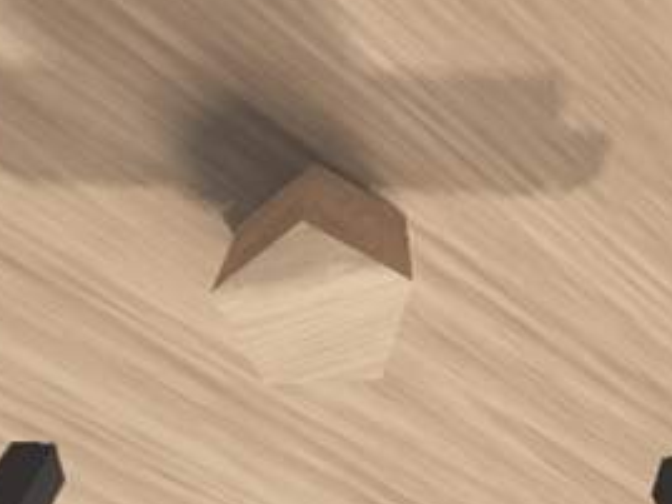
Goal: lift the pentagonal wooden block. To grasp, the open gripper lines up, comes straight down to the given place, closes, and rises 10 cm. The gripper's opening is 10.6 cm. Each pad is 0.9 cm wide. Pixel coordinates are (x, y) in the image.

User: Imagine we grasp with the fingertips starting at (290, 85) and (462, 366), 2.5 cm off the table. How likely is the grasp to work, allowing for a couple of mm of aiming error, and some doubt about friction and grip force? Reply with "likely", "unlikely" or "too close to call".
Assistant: unlikely
